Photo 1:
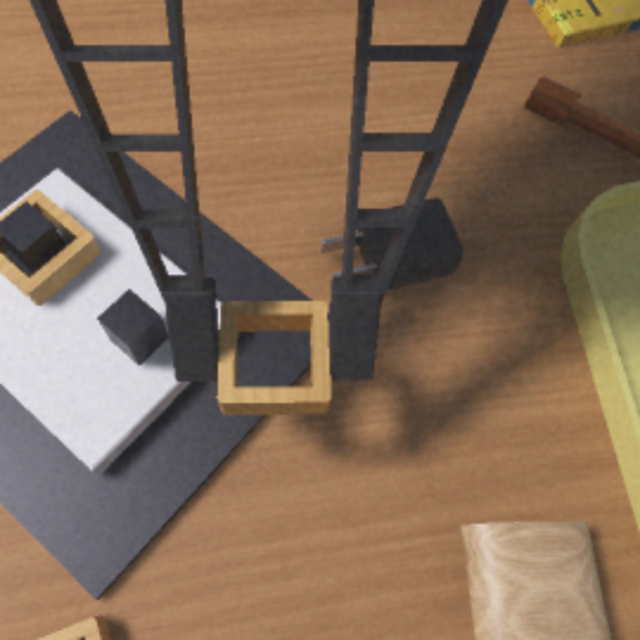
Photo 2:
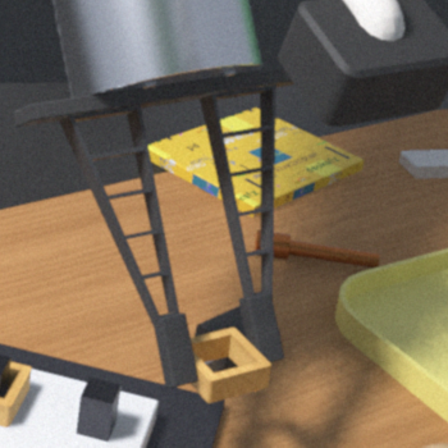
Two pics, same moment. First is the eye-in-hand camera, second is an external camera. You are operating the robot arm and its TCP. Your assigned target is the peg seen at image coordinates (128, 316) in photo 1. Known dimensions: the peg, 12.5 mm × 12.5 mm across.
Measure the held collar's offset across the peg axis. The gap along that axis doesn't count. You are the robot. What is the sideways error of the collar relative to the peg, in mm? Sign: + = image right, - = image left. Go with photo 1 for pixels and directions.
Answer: +34 mm

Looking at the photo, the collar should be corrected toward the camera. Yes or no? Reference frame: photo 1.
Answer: No

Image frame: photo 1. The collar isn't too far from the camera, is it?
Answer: No, it isn't.

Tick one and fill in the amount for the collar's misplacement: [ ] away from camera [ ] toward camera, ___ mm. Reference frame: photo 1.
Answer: Toward camera, 27 mm

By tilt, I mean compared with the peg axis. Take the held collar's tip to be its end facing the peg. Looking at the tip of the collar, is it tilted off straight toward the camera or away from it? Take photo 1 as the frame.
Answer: Toward
